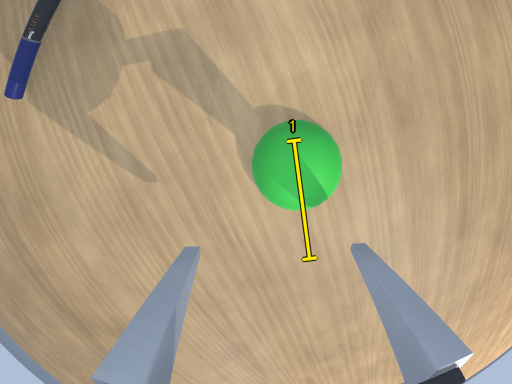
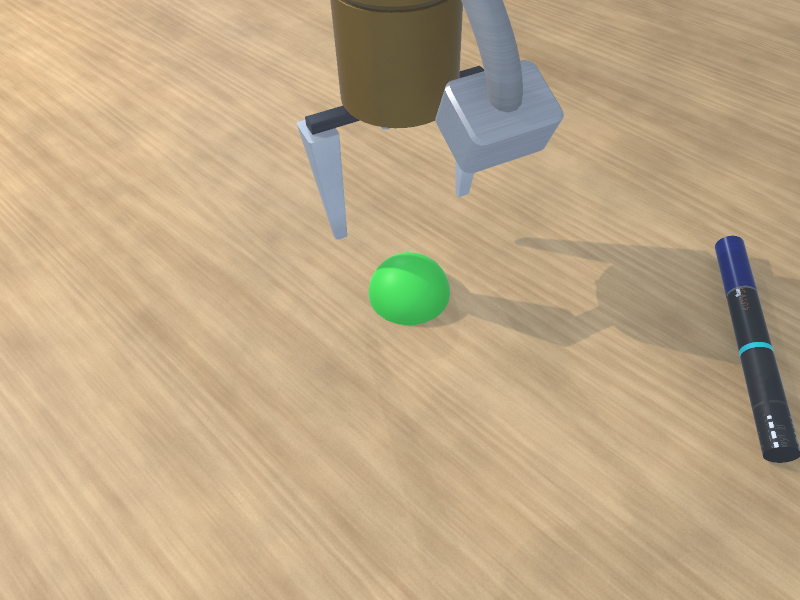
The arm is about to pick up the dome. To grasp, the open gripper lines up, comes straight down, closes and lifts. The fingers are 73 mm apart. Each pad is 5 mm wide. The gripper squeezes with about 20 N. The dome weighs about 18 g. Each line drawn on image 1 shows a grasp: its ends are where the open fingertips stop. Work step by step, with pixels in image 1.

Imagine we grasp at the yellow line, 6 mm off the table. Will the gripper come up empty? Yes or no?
Open fingertips: [294, 140] and [309, 258]
Way in: a finger hits the dome at [297, 144].
Answer: Yes
